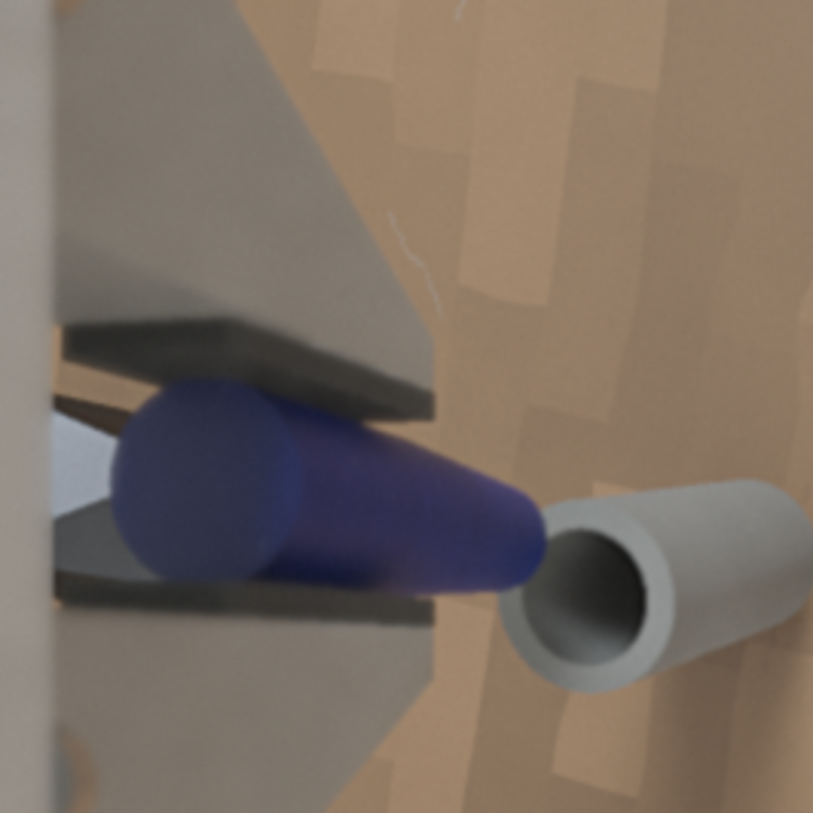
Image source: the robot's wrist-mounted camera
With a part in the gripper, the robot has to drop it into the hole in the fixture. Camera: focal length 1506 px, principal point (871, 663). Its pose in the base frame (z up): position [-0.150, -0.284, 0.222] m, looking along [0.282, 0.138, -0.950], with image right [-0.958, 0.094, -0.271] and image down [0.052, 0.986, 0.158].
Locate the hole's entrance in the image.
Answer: (584, 597)
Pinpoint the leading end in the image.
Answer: (496, 538)
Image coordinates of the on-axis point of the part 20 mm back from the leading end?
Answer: (393, 518)
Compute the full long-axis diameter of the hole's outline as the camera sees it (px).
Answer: 140 px
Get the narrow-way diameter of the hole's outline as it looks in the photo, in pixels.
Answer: 125 px
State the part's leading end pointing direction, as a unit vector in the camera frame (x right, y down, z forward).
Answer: [0.18, 0.00, 0.98]
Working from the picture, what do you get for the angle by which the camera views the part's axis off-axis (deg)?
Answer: 24.9°
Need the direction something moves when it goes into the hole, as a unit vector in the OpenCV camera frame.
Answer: [0.27, -0.16, 0.95]
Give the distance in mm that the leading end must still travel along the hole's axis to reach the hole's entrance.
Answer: 8.8 mm
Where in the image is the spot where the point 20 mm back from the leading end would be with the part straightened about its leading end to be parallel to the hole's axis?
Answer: (374, 557)
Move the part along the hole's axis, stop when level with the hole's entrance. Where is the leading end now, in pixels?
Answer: (539, 531)
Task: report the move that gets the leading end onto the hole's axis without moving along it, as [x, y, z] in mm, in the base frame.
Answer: [-4.1, 7.0, 0.0]
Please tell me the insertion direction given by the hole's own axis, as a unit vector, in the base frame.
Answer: [0.00, 0.00, -1.00]
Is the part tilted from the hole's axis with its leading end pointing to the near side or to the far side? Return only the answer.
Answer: far side
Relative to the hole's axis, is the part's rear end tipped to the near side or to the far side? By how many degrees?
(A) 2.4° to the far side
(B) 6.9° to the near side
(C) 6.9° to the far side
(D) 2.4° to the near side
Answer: B
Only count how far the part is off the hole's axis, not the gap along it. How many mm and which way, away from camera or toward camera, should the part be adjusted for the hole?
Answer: 3.3 mm toward the camera.
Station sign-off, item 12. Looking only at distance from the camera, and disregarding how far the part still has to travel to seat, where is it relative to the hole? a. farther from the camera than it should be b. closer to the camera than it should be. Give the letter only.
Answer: a
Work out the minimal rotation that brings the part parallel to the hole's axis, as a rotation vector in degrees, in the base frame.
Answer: [-9, 6, 0]
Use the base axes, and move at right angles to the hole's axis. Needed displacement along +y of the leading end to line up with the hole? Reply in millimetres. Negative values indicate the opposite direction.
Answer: 7.0
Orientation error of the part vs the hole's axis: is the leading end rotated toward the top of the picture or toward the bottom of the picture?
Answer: down
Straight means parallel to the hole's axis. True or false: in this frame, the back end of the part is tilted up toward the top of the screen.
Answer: True
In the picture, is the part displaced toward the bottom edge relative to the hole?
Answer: No
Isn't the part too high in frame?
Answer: Yes
